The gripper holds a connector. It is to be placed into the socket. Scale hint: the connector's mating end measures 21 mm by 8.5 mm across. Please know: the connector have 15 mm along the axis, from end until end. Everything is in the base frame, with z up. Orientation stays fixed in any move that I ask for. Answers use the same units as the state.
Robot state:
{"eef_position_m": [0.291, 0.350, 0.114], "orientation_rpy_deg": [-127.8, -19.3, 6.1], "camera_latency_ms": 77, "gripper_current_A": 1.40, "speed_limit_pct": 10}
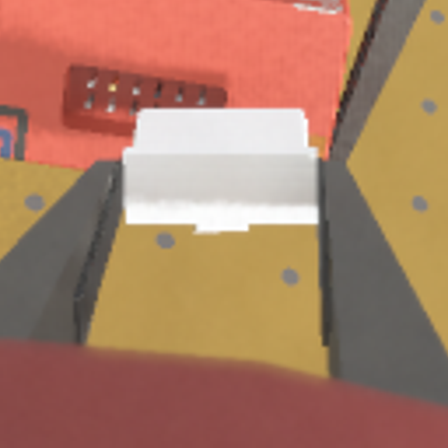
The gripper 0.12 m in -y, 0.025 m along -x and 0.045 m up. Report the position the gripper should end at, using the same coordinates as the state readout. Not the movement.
[0.266, 0.230, 0.159]
